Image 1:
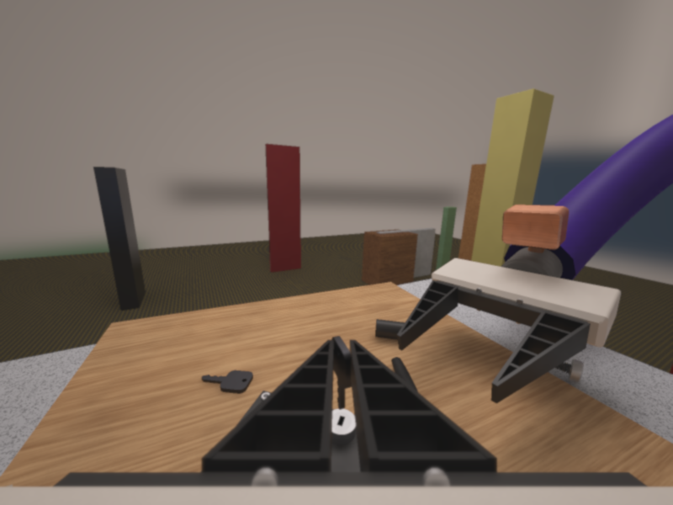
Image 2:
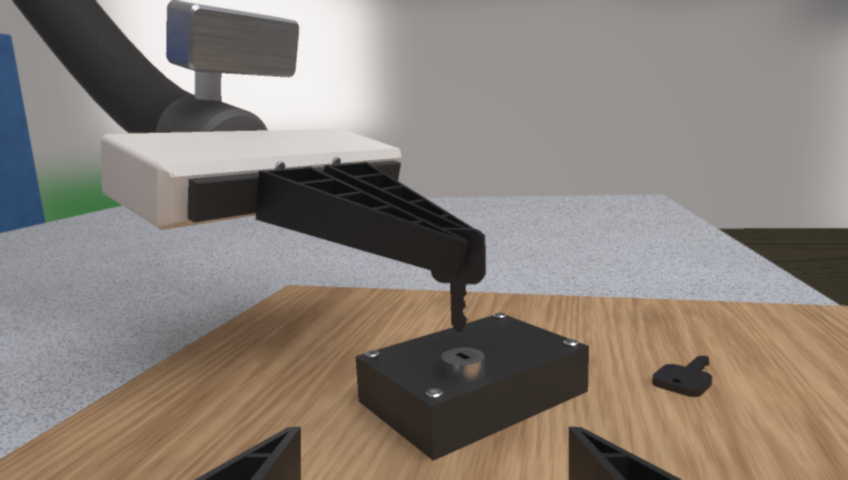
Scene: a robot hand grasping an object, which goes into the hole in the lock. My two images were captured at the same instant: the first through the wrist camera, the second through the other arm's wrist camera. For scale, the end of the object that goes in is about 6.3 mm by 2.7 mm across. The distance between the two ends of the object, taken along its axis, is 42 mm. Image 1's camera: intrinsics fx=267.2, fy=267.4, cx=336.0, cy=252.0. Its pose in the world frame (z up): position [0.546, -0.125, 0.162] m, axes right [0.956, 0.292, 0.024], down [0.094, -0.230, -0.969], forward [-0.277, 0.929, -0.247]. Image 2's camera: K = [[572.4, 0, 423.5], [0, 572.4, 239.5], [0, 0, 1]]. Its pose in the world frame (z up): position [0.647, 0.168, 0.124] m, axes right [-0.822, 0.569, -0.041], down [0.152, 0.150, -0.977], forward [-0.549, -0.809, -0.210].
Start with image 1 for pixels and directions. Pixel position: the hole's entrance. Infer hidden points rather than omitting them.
[341, 420]
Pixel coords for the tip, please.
[340, 408]
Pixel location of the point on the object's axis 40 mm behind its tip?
[341, 346]
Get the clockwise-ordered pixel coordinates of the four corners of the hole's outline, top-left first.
[340, 415], [345, 416], [342, 426], [336, 424]
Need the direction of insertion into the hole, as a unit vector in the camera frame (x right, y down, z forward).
[-0.02, 0.97, 0.25]
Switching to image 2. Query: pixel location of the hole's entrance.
[462, 356]
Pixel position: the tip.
[459, 331]
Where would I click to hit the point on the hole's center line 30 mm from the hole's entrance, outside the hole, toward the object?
[460, 284]
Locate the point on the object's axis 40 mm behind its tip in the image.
[457, 232]
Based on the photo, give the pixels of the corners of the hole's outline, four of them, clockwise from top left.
[454, 354], [460, 352], [471, 357], [465, 359]
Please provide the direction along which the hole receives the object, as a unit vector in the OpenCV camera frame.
[0.04, 0.98, 0.21]
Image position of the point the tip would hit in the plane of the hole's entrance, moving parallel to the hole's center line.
[460, 354]
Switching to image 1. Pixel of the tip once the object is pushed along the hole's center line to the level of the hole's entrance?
[340, 422]
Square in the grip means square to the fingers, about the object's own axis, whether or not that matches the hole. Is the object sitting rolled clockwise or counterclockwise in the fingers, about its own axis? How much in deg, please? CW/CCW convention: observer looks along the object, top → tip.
counterclockwise, 19°
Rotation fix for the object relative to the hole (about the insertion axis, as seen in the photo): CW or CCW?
CW
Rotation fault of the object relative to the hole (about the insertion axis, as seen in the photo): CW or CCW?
CCW
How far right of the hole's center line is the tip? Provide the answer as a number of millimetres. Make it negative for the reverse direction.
0
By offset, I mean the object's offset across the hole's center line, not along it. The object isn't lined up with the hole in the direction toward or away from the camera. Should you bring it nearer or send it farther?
Farther
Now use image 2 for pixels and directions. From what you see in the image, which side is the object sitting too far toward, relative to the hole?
The left
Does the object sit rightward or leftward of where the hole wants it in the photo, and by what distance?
Leftward, 1 mm
